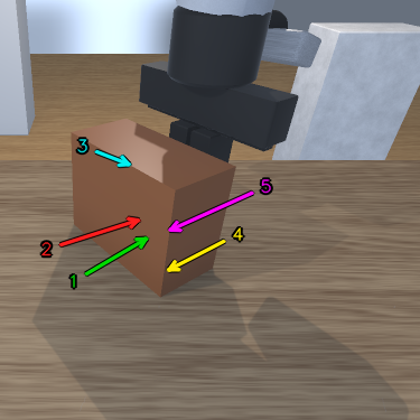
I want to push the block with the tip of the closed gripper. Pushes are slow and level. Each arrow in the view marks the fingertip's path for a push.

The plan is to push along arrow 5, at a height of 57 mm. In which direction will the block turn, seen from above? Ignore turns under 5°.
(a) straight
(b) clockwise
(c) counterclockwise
b

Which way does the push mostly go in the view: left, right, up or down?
left
